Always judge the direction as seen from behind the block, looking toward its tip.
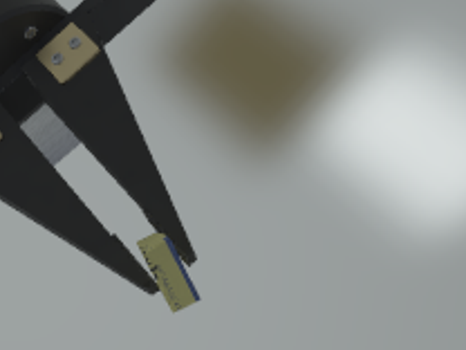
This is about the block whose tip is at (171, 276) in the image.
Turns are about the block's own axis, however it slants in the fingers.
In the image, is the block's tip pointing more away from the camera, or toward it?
toward

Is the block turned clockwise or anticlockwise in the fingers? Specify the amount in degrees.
13° anticlockwise

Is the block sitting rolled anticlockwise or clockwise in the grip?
anticlockwise
